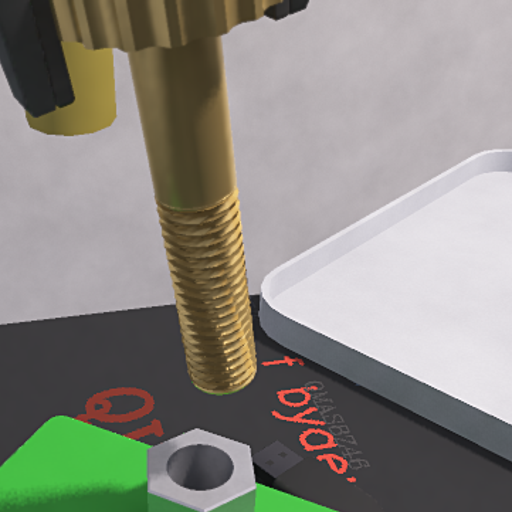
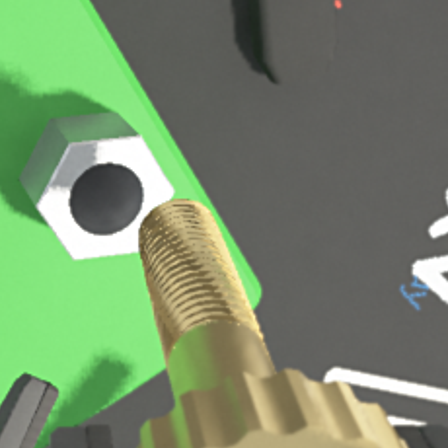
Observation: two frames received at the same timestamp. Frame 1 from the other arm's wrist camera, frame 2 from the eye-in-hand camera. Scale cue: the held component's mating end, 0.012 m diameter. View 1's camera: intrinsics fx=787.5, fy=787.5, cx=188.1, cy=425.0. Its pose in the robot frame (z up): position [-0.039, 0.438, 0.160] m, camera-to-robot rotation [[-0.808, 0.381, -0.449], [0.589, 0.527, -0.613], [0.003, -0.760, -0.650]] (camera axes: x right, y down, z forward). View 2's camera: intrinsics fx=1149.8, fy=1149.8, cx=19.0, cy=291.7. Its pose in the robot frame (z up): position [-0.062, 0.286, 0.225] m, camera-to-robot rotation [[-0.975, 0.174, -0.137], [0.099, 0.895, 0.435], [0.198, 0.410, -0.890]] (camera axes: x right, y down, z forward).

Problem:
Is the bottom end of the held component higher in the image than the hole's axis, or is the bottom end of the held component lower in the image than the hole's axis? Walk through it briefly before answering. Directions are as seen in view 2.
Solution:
Leading end at (176, 234), hole at (106, 199)
Gap along the axis ≈ 19.2 mm
Pushed straight in, it lands at (137, 190)
Its miss has a component of 7.1 px up in the image
Scale that way ≈ 5.94 px/mm
Offset = 7.1 / 5.94 = 1.2 mm
Answer: higher
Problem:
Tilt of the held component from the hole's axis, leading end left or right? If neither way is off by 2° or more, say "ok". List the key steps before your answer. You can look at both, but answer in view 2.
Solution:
Leading end at (176, 234)
50 mm back along its center line: (238, 429)
If it were straight, that would be at (328, 407)
The difference has a component of 84.1 px left
At about 8.94 px/mm, that's 84.1 / 8.94 = 9.4 mm
Its back end leans asin(9.4 / 50) = 11° that way, so its leading end points right
Answer: right
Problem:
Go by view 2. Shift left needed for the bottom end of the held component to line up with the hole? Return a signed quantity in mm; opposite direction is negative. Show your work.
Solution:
Leading end at (176, 234), hole at (106, 199)
Gap along the axis ≈ 19.2 mm
Pushed straight in, it lands at (137, 190)
Its miss has a component of 31.0 px right
Scale that way ≈ 6.08 px/mm
Offset = 31.0 / 6.08 = 5.1 mm
Answer: 5.1
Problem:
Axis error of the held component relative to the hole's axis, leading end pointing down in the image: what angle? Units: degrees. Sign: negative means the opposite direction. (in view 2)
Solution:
-2
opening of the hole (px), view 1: (200, 466)
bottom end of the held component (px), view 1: (223, 372)
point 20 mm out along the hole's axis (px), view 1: (201, 381)
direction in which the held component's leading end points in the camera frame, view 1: [0.14, 0.66, 0.74]
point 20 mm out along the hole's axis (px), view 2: (143, 246)
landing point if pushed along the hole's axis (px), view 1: (219, 453)
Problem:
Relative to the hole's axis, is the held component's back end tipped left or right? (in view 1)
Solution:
left
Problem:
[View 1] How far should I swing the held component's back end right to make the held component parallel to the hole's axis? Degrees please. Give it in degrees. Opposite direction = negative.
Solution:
8
